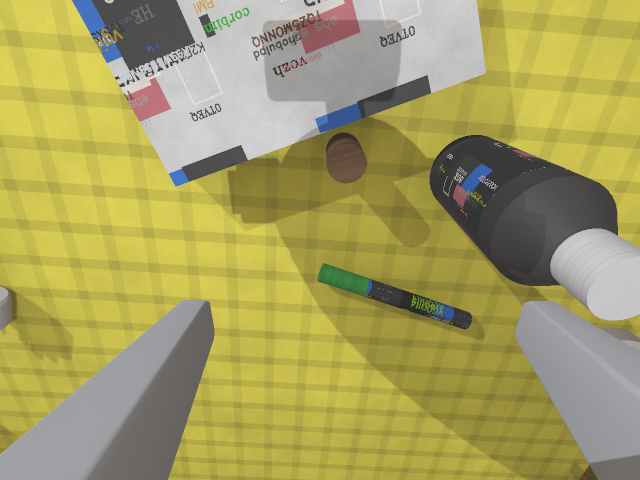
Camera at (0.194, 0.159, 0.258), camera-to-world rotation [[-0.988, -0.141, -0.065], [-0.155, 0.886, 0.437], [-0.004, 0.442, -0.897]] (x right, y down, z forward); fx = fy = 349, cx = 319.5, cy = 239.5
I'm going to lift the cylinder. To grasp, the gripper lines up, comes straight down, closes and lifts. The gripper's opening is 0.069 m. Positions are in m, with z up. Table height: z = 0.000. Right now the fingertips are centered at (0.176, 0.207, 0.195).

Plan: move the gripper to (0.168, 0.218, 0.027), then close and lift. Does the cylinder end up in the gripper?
Yes

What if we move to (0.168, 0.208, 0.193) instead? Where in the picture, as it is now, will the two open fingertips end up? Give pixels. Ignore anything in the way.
(249, 317) and (546, 318)

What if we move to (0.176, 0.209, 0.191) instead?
(217, 313) and (506, 314)

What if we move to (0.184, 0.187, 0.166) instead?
(216, 187) and (468, 187)

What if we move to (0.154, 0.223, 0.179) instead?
(304, 335) and (541, 335)

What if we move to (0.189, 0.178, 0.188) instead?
(161, 177) and (500, 178)

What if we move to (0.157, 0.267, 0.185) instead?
(274, 447) and (484, 447)

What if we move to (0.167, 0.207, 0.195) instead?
(253, 322) and (557, 323)
